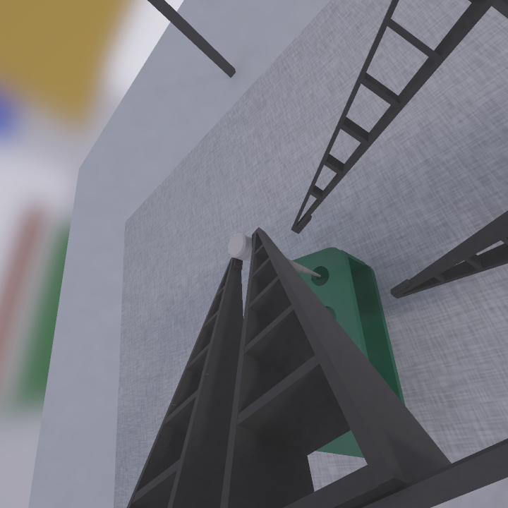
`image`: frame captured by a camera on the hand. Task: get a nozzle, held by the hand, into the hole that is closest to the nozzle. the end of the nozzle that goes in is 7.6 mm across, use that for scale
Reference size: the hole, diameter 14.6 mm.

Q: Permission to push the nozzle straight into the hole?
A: Yes. It's lined up and straight, so slide it straight in.

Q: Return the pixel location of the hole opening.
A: [319, 275]

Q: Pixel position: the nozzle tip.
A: [319, 275]

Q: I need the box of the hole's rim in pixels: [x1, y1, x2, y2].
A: [311, 266, 329, 285]

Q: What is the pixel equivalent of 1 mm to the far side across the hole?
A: 1.2

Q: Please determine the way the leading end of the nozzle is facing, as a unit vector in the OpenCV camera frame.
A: [0.67, 0.23, 0.70]

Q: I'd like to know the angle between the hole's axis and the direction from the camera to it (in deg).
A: 32°

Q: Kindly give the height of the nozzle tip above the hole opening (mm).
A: 0 mm

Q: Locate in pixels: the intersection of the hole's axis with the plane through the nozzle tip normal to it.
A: [319, 275]

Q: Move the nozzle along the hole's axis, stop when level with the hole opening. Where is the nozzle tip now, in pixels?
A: [319, 275]

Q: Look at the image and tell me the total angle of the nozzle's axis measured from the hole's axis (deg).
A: 0°
